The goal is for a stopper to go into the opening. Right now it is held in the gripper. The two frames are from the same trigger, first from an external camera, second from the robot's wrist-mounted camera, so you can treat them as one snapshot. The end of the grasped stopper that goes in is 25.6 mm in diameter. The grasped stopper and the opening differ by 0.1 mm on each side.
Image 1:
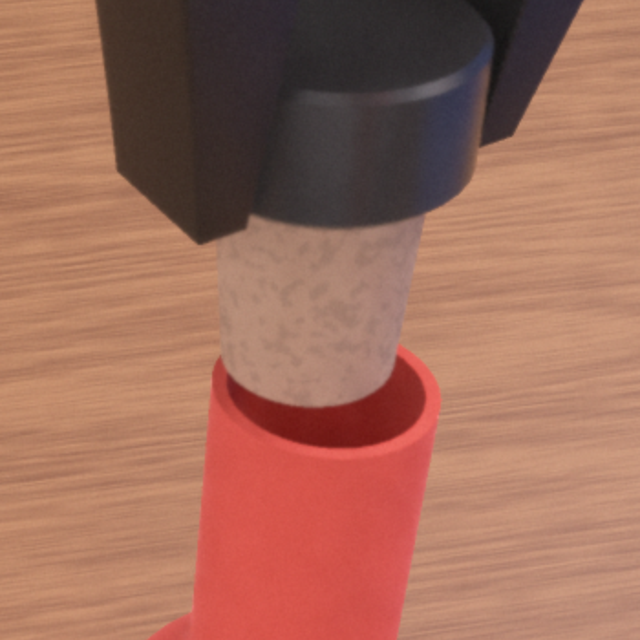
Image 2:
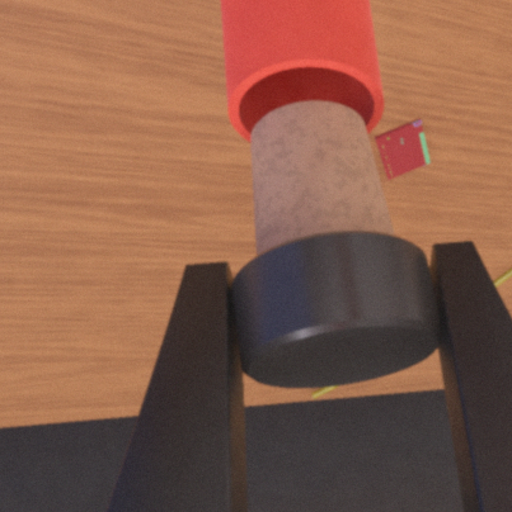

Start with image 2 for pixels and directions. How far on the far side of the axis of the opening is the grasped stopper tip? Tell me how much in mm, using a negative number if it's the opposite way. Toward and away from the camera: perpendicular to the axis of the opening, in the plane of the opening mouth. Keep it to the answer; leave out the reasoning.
+4.4

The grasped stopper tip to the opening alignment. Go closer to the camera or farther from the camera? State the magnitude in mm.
Closer, 4.4 mm

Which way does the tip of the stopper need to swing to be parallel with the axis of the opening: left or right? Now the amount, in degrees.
Right, 3 degrees

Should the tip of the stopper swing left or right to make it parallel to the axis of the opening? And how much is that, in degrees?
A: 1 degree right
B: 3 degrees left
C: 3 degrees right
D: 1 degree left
C
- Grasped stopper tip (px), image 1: (307, 352)
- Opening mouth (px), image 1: (326, 386)
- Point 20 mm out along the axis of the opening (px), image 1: (343, 254)
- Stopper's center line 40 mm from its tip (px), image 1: (330, 73)
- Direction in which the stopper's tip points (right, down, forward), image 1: [-0.01, 0.80, 0.60]
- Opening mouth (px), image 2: (307, 112)
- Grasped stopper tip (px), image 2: (308, 137)
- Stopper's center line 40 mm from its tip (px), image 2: (339, 327)
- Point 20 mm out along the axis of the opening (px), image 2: (317, 204)
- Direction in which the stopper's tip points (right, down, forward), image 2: [-0.18, -0.94, 0.30]
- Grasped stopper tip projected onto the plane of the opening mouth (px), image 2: (307, 125)
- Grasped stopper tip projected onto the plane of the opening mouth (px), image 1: (305, 368)

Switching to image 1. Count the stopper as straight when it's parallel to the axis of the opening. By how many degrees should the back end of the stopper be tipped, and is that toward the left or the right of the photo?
2°, toward the right.

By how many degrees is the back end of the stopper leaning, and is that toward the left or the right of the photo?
2°, toward the left.
